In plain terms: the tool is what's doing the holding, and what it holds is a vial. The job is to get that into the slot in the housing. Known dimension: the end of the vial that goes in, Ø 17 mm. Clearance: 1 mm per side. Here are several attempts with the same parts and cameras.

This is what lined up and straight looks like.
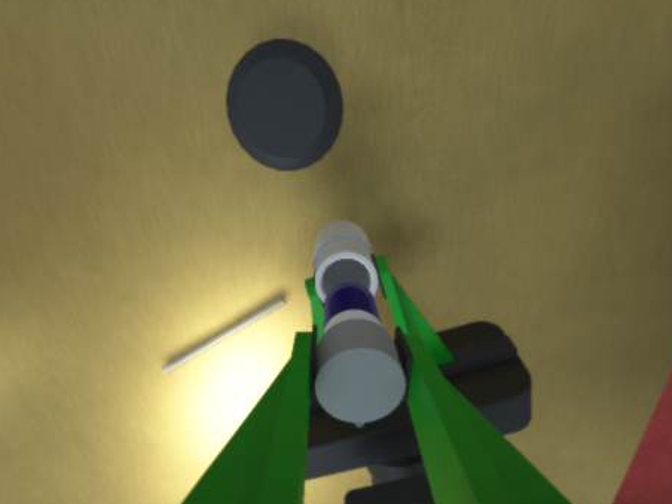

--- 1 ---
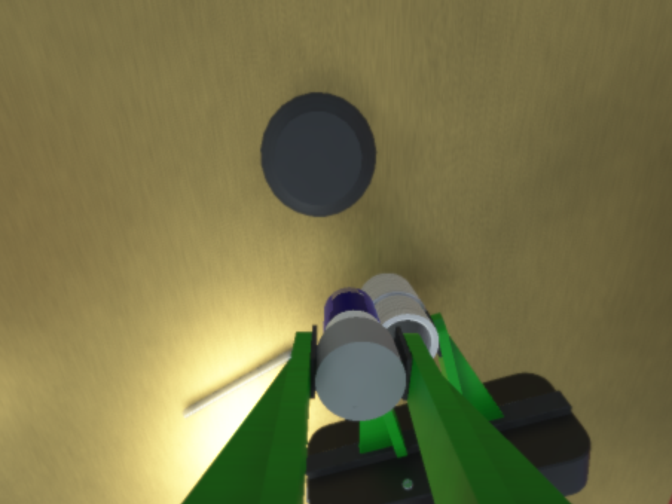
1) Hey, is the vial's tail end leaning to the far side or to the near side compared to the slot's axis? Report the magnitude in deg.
0°
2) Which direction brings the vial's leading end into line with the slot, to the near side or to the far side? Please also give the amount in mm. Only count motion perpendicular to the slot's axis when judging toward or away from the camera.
Far side, 22 mm
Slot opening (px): [405, 344]
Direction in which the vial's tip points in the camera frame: [-0.01, -0.36, 0.93]

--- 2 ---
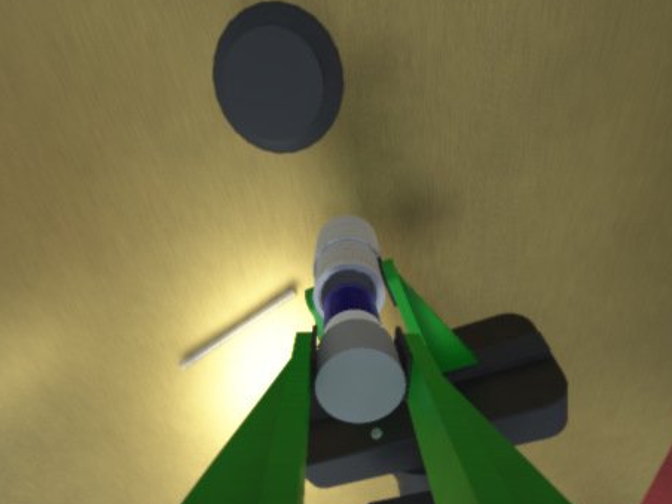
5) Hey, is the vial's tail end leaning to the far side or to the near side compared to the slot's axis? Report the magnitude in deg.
Near side, 5°
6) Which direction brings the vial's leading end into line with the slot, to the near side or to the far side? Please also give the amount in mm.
Near side, 2 mm
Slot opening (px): [348, 297]
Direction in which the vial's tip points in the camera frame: [0.00, -0.42, 0.91]

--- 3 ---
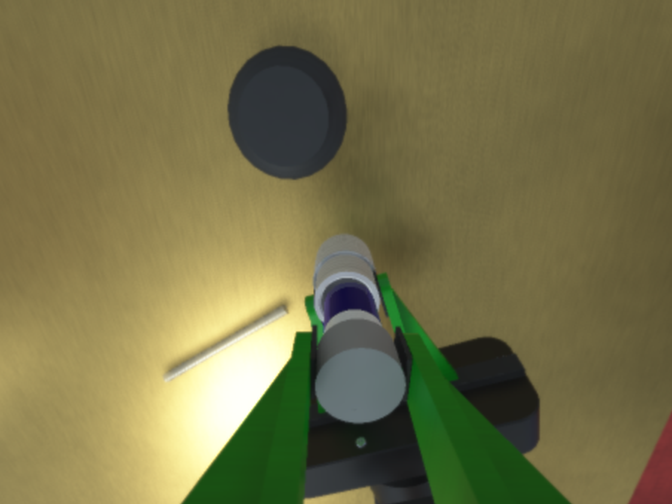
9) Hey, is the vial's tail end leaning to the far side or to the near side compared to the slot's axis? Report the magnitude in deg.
0°
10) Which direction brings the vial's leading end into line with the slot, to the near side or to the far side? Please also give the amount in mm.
Far side, 5 mm
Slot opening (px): [346, 302]
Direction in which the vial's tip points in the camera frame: [0.00, -0.42, 0.91]

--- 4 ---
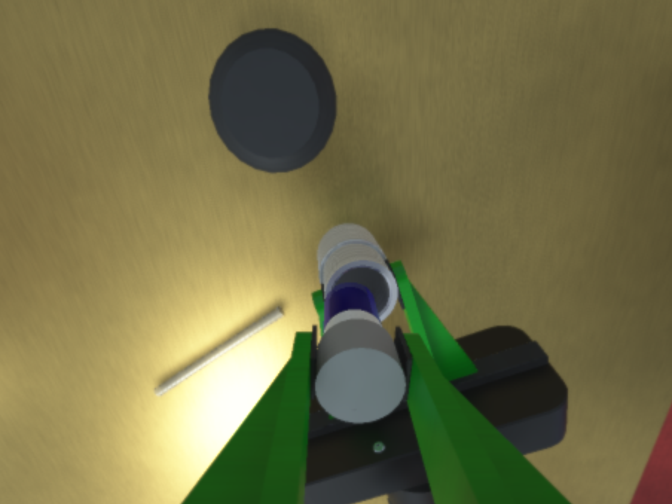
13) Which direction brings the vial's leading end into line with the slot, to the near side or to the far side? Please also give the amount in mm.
Near side, 2 mm
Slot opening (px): [361, 295]
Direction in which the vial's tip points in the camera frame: [0.00, -0.42, 0.91]

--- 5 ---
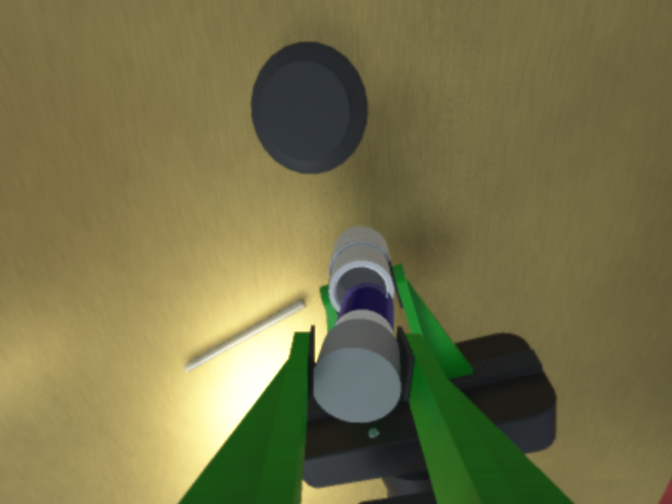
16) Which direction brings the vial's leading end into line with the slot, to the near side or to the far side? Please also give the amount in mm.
Far side, 2 mm
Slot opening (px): [361, 291]
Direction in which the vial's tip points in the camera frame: [0.15, -0.41, 0.90]

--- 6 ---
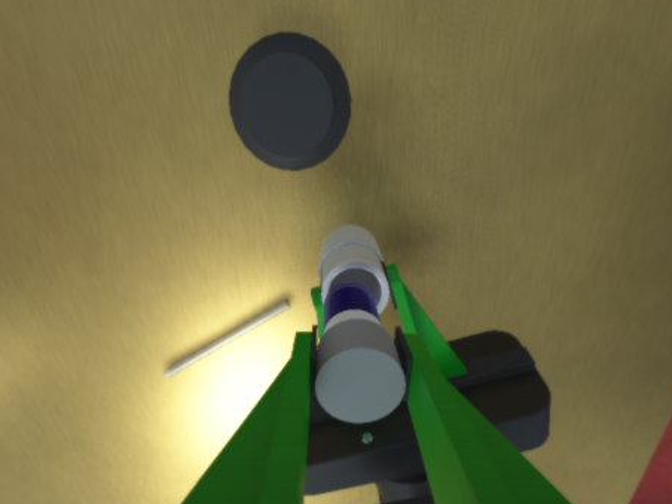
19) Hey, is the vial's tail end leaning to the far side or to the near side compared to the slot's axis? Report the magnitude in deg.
0°
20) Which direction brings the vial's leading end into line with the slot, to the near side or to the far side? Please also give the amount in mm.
0 mm
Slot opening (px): [355, 294]
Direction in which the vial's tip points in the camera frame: [0.00, -0.42, 0.91]

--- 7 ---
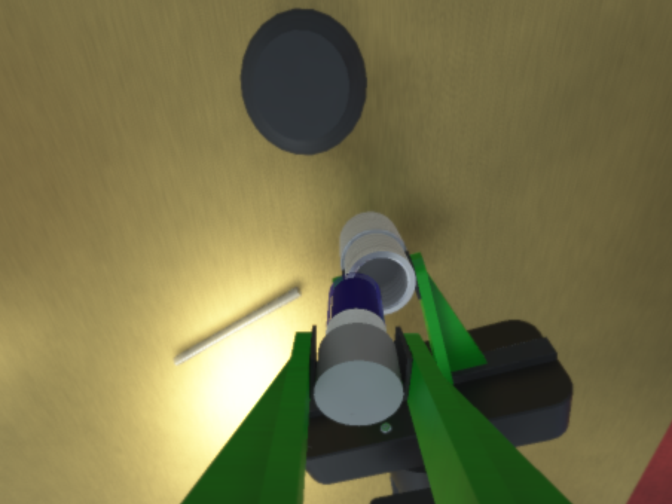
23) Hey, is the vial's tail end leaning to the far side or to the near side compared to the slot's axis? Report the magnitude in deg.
Far side, 5°
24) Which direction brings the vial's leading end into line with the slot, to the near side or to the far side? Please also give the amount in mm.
Far side, 2 mm
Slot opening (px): [380, 284]
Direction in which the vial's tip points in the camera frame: [0.04, -0.54, 0.84]
